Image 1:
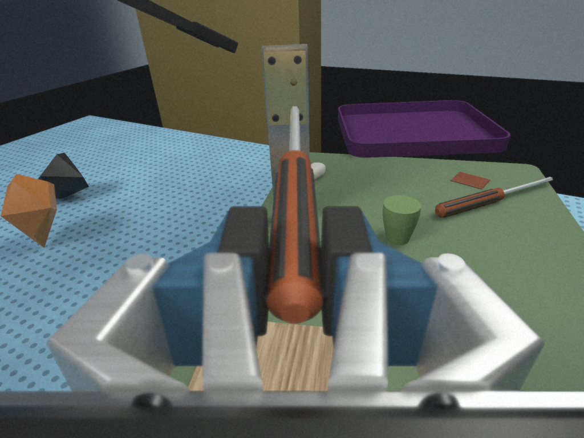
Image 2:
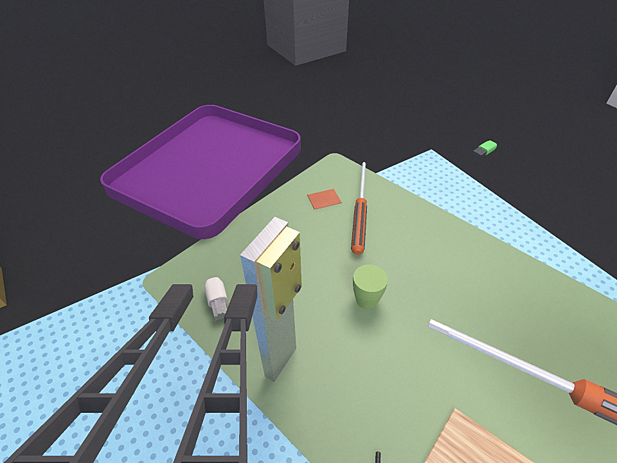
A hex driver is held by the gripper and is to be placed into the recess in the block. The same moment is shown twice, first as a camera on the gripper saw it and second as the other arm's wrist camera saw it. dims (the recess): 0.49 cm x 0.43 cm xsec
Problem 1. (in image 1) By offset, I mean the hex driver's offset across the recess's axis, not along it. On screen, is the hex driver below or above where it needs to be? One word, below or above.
above
